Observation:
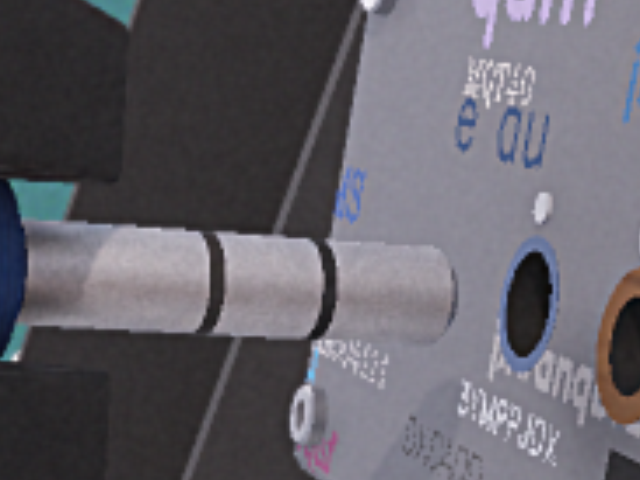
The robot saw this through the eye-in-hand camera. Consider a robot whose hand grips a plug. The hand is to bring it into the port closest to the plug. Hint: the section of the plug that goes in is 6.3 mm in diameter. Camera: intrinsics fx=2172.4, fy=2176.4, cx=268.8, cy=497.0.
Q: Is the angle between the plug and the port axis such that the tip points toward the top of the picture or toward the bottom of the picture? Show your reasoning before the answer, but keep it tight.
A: Tip at [443, 297]
20 mm back along its center line: [154, 279]
If it were straight, that would be at [148, 258]
The difference has a component of 20.1 px toward the bottom of the picture
At about 16.18 px/mm, that's 20.1 / 16.18 = 1.2 mm
Its rear end leans asin(1.2 / 20) = 3° that way, so its tip points toward the top of the picture
Final answer: Up
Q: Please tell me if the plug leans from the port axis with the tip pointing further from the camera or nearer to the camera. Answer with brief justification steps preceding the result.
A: Tip at [443, 297]
20 mm back along its center line: [154, 279]
If it were straight, that would be at [148, 258]
The difference has a component of 6.7 px nearer to the camera
At about 4.05 px/mm, that's 6.7 / 4.05 = 1.7 mm
Its rear end leans asin(1.7 / 20) = 5° that way, so its tip points further from the camera
Final answer: Further
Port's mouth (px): [528, 304]
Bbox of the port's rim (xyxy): [505, 250, 552, 358]
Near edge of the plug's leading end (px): [458, 299]
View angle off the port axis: 66°
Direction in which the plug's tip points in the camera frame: [0.92, 0.02, 0.38]
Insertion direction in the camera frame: [0.94, 0.09, 0.31]
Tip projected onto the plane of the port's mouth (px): [524, 308]
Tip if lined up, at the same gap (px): [446, 293]
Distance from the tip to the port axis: 0.6 mm
